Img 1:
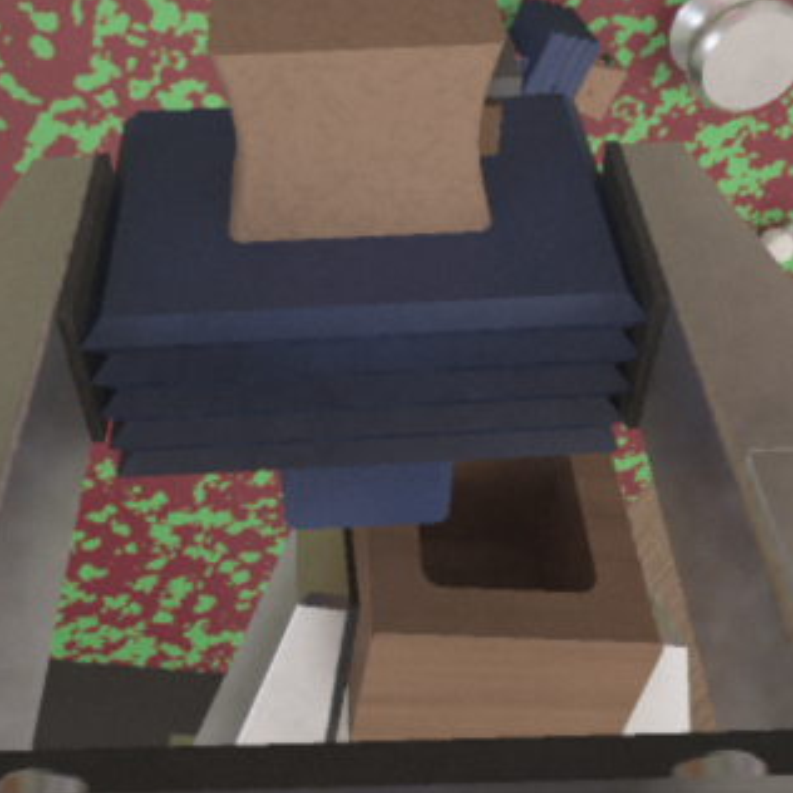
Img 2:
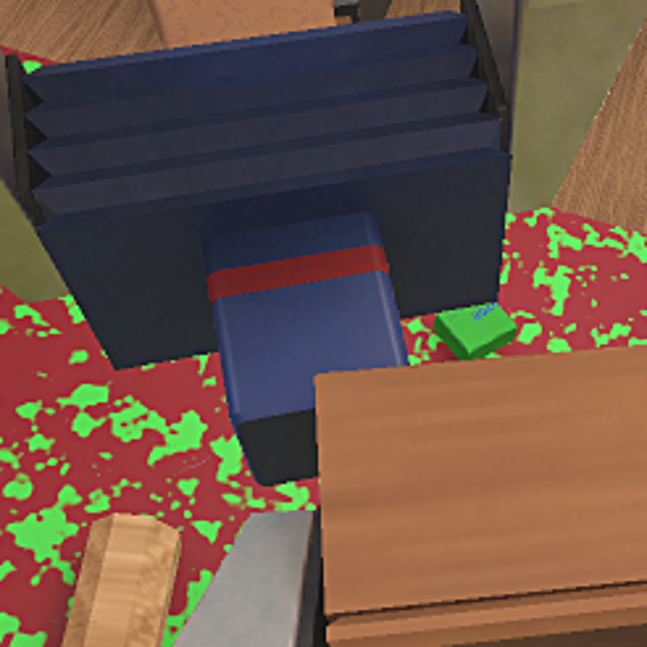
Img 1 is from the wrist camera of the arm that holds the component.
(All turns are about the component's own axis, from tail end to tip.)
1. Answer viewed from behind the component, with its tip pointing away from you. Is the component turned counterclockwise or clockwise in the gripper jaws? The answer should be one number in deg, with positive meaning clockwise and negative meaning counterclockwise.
-2
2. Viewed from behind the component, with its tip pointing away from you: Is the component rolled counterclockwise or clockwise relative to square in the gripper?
counterclockwise
